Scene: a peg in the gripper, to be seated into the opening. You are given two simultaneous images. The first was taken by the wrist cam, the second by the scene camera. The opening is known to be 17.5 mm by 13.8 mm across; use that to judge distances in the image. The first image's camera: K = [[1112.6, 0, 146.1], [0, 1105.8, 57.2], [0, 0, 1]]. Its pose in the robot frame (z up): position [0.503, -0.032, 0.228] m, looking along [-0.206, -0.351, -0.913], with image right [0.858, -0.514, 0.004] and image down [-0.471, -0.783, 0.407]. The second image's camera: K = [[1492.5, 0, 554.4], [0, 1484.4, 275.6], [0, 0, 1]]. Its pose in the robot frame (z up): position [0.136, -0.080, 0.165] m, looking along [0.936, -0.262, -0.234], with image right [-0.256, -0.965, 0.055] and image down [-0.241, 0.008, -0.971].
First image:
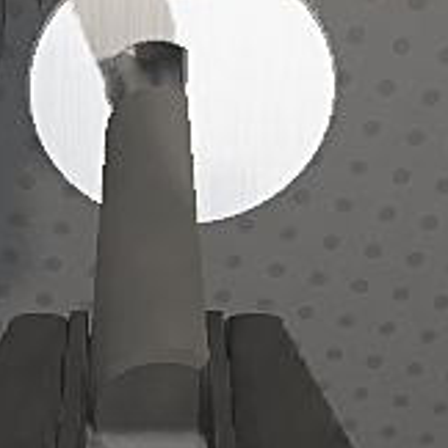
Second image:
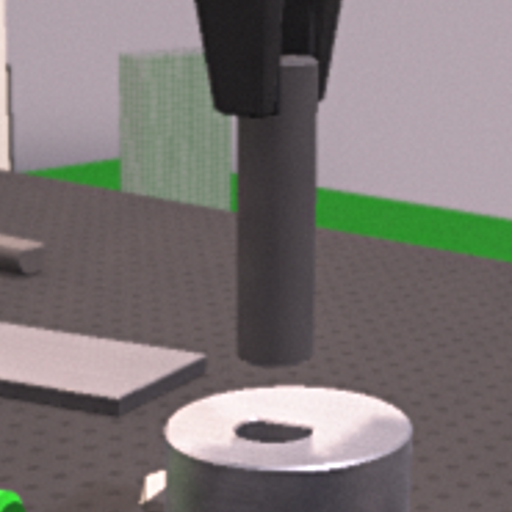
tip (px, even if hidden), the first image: x=157, y=130
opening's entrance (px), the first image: x=155, y=86
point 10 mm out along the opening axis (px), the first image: x=156, y=112
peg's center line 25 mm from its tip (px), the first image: x=159, y=210
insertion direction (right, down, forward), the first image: [0.00, -0.41, 0.91]
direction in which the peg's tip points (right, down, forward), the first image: [0.00, -0.41, 0.91]
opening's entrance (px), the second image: x=274, y=428
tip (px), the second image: x=275, y=357
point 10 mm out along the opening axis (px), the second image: x=274, y=387
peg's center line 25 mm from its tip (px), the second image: x=276, y=249
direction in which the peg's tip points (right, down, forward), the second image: [-0.05, 0.97, 0.24]
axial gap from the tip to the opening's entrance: 16.9 mm
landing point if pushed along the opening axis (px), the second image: x=274, y=428
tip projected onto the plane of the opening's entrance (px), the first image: x=156, y=86
